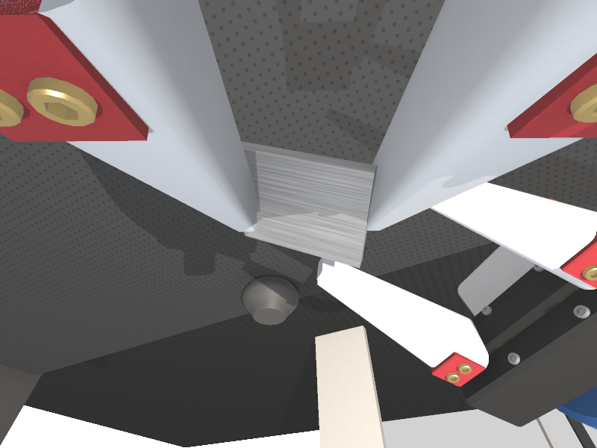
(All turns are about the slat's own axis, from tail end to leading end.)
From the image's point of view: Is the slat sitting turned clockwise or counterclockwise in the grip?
Clockwise
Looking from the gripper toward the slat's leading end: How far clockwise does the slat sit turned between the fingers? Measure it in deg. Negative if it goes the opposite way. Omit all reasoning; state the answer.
22
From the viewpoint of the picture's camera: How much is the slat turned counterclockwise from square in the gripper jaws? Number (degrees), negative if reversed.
-22
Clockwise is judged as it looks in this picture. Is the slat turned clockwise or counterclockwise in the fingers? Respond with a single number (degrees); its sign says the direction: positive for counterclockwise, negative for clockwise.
-22
